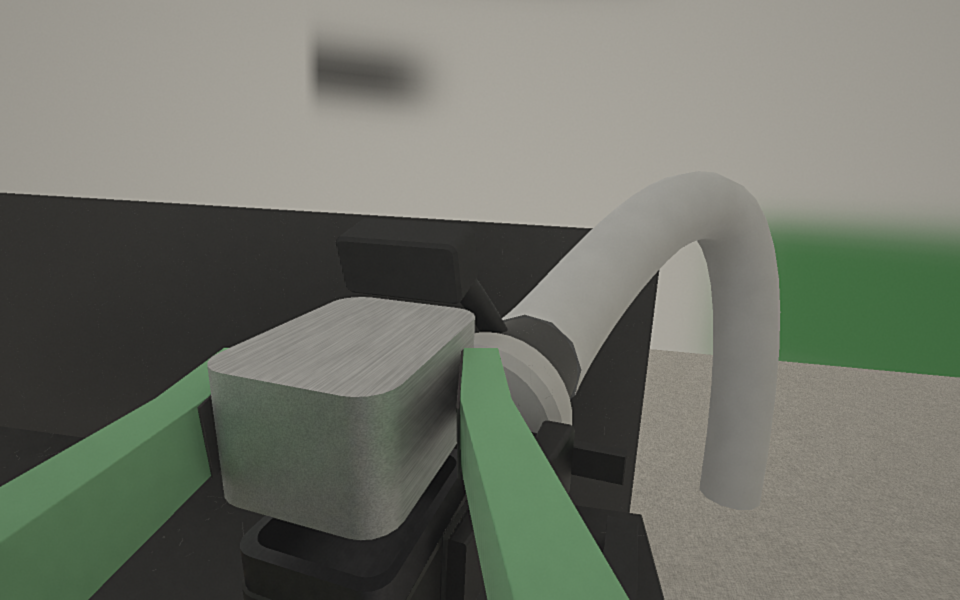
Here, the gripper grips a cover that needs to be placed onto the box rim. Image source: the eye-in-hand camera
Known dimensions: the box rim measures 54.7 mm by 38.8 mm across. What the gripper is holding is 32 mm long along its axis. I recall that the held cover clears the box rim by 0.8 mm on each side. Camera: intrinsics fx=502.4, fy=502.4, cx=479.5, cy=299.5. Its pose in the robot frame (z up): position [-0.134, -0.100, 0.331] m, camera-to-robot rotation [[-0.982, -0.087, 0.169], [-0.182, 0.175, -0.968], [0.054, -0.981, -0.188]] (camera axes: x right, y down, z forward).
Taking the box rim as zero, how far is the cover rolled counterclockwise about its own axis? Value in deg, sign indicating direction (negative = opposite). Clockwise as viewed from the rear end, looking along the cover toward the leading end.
1
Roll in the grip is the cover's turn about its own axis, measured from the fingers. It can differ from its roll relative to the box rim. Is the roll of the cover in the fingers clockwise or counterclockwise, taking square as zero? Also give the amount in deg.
Clockwise, 18°
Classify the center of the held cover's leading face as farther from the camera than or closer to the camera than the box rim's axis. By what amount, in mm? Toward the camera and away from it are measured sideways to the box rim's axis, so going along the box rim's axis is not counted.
Farther, 4.0 mm
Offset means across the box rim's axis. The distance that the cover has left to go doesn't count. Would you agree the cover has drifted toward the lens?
No
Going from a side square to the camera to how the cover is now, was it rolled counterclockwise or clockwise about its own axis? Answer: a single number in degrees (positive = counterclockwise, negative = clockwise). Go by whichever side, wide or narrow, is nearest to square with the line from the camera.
-32
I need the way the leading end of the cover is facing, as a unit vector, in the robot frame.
[-0.01, -0.09, -1.00]
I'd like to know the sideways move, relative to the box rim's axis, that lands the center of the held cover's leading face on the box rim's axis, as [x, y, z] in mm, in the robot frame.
[-1.8, 3.6, -0.3]
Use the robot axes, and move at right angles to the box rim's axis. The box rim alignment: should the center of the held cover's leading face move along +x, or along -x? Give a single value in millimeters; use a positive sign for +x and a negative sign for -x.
-1.8
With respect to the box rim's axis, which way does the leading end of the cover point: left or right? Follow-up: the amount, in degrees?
Left, 1°
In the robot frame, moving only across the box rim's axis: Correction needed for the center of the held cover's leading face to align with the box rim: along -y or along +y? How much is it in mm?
+y, 3.6 mm
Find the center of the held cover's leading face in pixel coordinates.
(364, 448)
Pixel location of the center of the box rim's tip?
(368, 494)
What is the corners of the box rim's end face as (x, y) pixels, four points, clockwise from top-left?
(227, 549), (359, 429), (472, 452), (381, 598)
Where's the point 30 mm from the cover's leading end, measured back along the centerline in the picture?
(360, 341)
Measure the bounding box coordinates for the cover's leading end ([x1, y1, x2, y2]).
[206, 387, 479, 550]
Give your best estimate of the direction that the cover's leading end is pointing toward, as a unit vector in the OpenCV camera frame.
[-0.03, 0.96, 0.28]
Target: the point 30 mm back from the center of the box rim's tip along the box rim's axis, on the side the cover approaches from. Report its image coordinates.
(362, 389)
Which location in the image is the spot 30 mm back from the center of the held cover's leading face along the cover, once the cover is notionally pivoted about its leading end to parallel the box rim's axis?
(358, 341)
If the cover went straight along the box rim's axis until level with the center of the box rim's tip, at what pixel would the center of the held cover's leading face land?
(367, 484)
